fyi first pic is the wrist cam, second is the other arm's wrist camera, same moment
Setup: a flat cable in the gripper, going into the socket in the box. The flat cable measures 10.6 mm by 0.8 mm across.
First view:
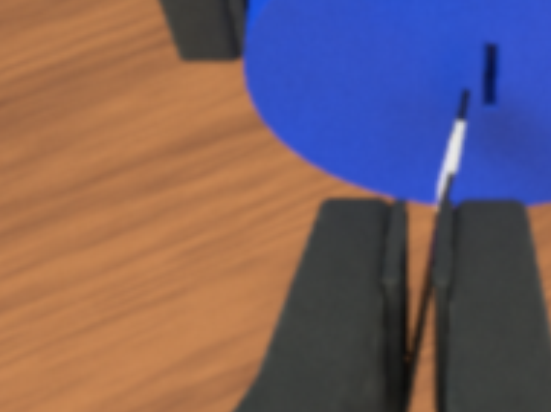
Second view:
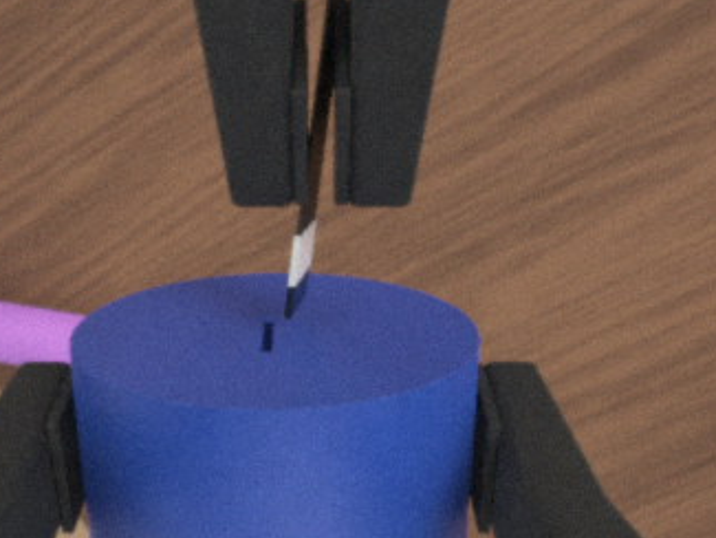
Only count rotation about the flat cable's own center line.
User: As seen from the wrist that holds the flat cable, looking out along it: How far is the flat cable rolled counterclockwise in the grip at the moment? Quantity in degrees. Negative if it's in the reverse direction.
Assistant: -10
